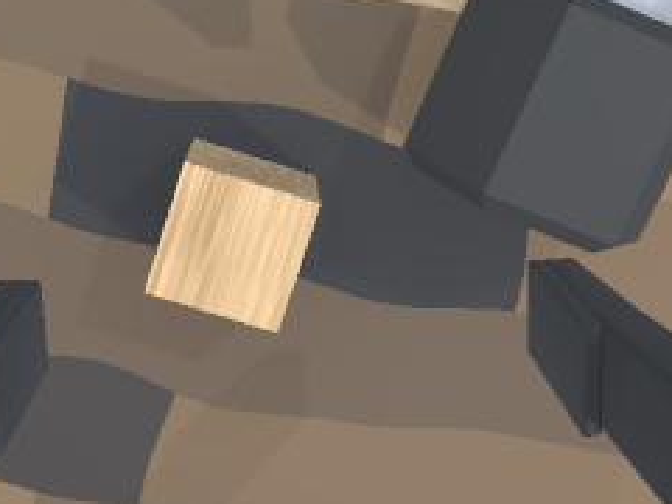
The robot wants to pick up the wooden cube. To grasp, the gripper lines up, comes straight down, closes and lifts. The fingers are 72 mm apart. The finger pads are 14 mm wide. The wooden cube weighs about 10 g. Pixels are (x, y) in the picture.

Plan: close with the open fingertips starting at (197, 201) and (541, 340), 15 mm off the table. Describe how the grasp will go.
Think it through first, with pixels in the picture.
Way in: a finger hits the wooden cube at (170, 241).
Answer: A finger hits the wooden cube on the way in.
